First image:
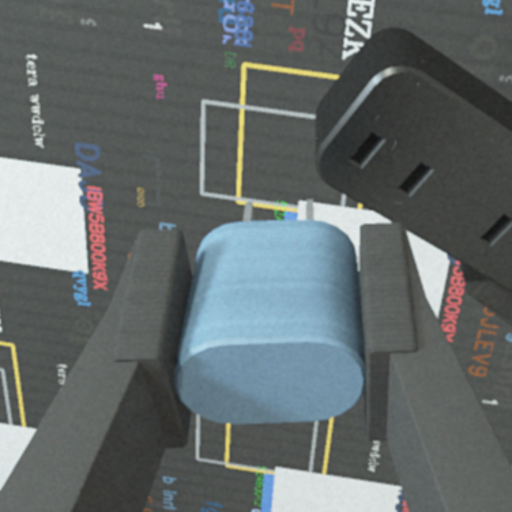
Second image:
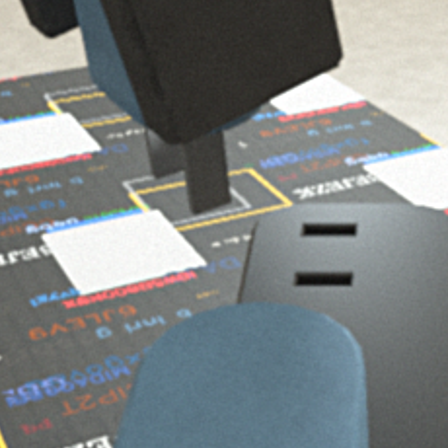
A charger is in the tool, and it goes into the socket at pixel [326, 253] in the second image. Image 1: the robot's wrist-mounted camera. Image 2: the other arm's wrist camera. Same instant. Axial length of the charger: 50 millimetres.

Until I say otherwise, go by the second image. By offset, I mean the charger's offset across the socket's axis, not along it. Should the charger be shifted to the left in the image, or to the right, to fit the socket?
It should be shifted to the right.

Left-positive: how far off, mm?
18.8 mm

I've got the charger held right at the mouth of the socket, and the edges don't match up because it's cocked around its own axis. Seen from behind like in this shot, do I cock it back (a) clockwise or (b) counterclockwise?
a

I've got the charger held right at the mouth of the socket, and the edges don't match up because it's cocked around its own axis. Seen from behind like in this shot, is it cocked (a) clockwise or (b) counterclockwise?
b

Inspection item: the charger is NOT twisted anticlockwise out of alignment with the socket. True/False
False

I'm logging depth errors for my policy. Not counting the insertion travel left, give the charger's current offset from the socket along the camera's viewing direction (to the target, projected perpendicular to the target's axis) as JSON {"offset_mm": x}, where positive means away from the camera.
{"offset_mm": 17.0}

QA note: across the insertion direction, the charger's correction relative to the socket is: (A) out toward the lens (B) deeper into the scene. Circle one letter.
A
